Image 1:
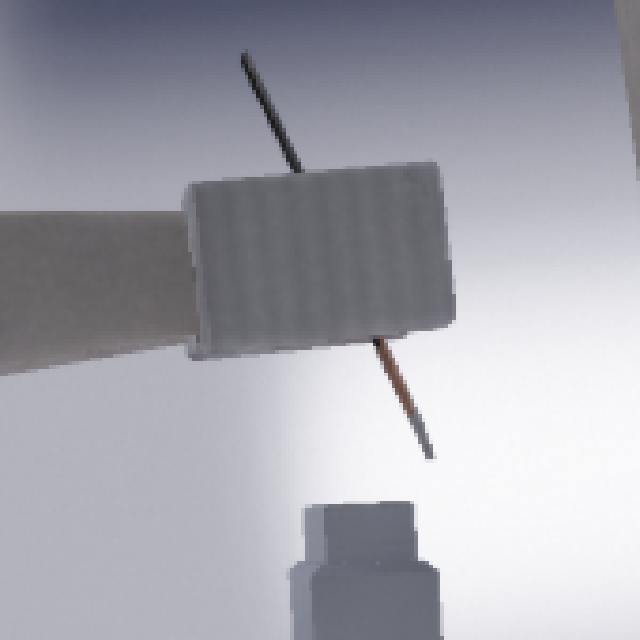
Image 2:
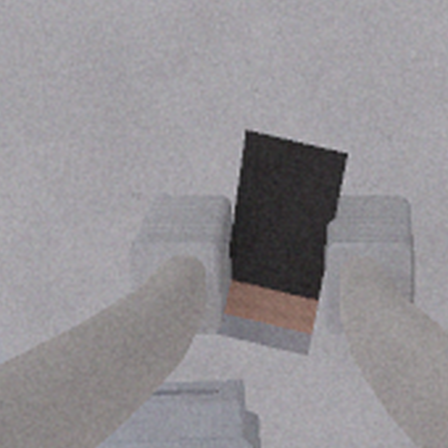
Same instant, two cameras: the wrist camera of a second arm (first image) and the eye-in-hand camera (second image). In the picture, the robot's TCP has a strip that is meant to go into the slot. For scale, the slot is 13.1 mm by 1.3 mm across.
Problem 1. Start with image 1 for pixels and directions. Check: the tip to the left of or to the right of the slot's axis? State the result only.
right
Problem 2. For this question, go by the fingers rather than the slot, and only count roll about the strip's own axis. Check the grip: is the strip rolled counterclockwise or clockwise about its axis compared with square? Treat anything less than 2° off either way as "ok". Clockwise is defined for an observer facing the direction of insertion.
clockwise
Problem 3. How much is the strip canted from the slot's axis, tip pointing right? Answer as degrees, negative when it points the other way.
+22
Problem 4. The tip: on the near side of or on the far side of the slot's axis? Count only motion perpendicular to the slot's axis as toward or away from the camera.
near side
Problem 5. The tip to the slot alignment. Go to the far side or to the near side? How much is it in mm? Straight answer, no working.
far side, 11.8 mm
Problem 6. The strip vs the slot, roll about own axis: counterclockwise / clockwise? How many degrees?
clockwise, 8°
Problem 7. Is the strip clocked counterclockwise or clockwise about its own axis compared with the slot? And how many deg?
clockwise, 8°
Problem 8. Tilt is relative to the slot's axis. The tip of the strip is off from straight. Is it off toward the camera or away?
away
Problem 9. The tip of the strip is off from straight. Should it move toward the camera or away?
toward
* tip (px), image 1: (426, 443)
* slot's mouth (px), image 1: (356, 503)
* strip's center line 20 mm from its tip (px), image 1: (321, 220)
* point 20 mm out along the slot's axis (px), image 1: (342, 273)
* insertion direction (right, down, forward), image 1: [0.05, 1.00, 0.07]
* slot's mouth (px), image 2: (167, 392)
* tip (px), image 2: (262, 343)
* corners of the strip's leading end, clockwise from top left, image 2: (217, 330), (308, 352), (307, 355), (216, 334)
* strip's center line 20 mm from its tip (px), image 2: (282, 229)
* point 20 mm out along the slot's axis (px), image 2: (155, 246)
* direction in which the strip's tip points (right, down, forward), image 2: [-0.17, 0.76, 0.63]
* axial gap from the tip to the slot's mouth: 4.6 mm
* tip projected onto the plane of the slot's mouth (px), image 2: (264, 375)
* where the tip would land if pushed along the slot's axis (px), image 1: (429, 498)
